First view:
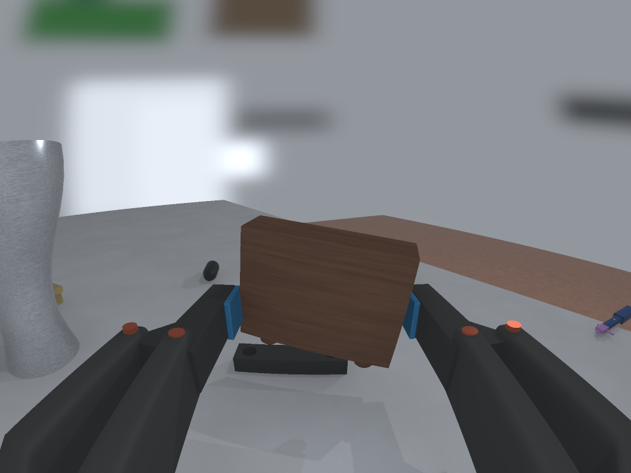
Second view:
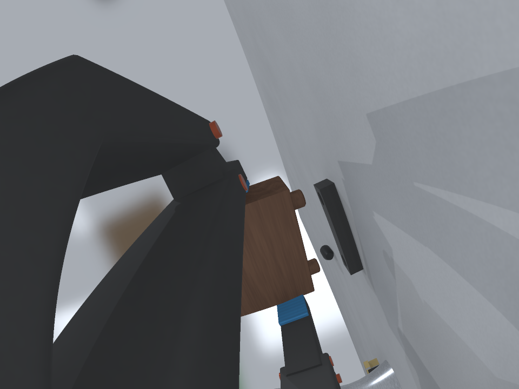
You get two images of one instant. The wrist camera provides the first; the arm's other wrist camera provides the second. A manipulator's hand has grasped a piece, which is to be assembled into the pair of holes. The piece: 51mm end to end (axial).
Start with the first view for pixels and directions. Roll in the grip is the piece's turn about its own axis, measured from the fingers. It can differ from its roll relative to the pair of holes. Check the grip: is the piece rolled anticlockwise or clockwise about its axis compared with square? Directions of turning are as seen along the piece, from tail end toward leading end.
clockwise
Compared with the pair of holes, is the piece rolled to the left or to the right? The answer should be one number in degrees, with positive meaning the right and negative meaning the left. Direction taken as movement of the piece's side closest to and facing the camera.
-14
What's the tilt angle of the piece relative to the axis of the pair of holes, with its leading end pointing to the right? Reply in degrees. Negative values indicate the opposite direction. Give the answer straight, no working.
-6
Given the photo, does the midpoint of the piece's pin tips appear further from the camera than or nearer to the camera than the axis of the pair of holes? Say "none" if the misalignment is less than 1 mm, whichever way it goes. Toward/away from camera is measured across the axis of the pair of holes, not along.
nearer
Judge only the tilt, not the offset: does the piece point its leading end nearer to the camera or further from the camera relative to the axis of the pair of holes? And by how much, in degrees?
7° further
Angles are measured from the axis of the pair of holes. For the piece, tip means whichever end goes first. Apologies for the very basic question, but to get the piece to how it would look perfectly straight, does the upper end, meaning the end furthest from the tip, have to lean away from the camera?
Yes
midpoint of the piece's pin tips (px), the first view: (315, 351)
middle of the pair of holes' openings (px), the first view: (290, 352)
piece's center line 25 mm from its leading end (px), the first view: (322, 301)
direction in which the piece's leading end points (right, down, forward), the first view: [-0.11, 0.94, 0.32]
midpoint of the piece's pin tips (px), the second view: (311, 234)
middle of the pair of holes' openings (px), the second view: (333, 231)
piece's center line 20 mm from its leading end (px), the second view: (270, 249)
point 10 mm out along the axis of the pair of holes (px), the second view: (316, 239)
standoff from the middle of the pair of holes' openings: 12.5 mm
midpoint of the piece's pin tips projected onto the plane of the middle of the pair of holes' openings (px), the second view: (335, 223)
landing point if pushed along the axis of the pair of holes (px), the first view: (314, 374)
